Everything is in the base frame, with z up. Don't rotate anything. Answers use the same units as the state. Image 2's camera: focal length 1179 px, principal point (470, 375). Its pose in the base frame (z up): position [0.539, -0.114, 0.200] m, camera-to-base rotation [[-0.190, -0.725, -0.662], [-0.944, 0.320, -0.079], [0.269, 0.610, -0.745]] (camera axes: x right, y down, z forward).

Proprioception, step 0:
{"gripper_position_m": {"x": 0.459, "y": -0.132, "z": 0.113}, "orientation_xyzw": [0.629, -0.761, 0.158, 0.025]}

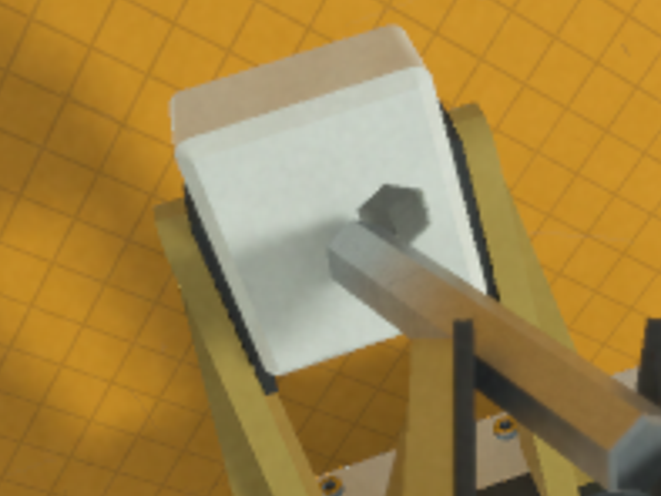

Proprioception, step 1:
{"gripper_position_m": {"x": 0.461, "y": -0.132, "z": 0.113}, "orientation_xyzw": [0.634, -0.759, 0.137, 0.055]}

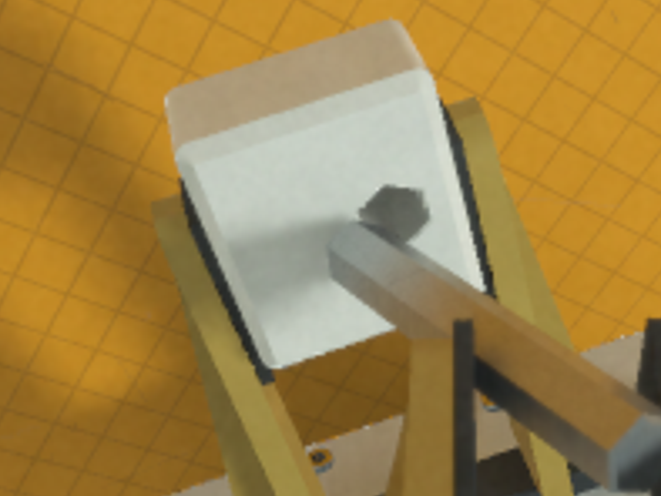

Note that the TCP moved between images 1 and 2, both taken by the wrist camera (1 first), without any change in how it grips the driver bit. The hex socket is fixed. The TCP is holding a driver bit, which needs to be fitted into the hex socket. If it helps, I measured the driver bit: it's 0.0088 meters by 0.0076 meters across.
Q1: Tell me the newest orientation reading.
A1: [0.634, -0.759, 0.137, 0.055]
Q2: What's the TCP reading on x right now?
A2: 0.461
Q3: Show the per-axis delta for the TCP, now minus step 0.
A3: {"x": 0.002, "y": 0.000, "z": 0.000}
